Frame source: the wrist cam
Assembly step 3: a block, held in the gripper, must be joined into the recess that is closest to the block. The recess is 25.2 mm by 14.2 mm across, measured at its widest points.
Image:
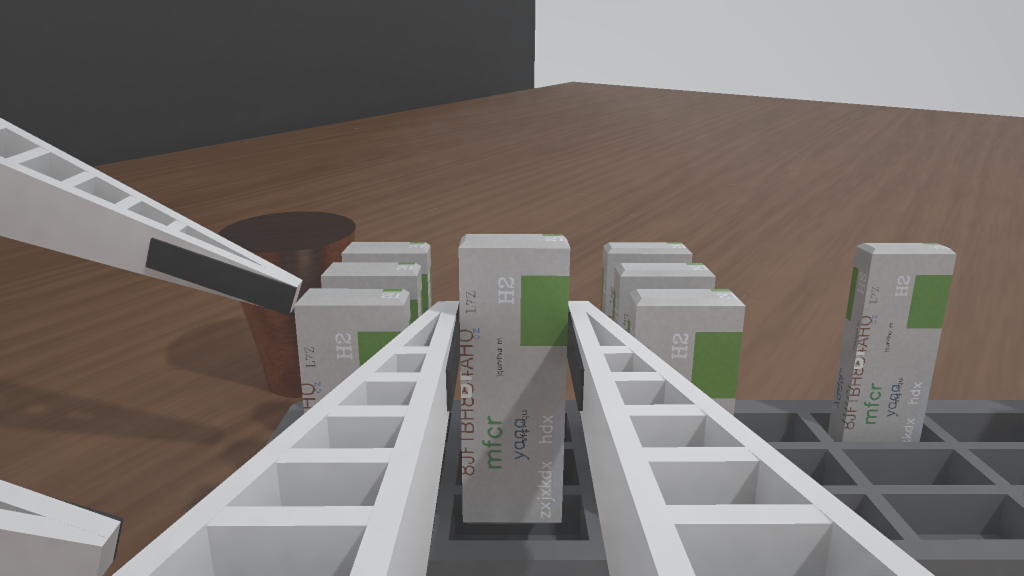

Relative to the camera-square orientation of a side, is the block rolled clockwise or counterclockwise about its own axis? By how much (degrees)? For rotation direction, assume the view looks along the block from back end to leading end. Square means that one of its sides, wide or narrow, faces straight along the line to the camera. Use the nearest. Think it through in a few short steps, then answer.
Across its leading end, its midline runs from (469, 515) to (554, 515)
Square to the camera, that would run from (469, 514) to (554, 515)
So it's rolled about 1° counterclockwise
Answer: Counterclockwise, 1 degree
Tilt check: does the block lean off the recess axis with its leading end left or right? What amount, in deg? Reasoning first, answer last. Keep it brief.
Leading end at (512, 515)
50 mm back along its center line: (514, 258)
If it were straight, that would be at (513, 258)
The difference has a component of 1.1 px right
At about 5.96 px/mm, that's 1.1 / 5.96 = 0.2 mm
Its back end leans asin(0.2 / 50) = 0° that way
Answer: 0 degrees
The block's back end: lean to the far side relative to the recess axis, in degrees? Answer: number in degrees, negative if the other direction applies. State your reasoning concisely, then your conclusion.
If it were straight, the block would be seen about 55° from end-on
It's seen about 55° from end-on
Its back end leans 55 - 55 = 0°
Answer: 0
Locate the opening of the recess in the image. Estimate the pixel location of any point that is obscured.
(518, 516)
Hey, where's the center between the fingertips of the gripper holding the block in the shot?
(513, 318)
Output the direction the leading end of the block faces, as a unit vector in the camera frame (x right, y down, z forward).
[-0.01, 0.96, 0.29]
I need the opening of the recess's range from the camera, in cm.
13.9 cm
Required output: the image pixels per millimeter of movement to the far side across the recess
3.2
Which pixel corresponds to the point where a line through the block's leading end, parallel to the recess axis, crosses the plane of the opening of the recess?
(512, 516)
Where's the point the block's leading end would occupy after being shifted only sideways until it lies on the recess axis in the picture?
(518, 515)
